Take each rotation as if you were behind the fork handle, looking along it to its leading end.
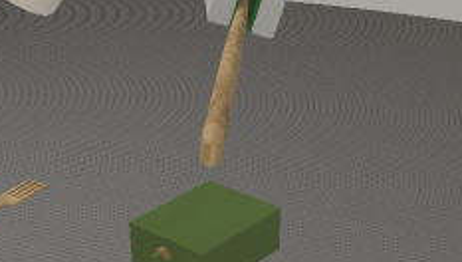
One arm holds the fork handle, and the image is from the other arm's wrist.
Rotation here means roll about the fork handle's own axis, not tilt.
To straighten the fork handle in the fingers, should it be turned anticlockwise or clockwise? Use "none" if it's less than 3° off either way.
anticlockwise
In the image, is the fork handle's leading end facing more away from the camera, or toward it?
toward
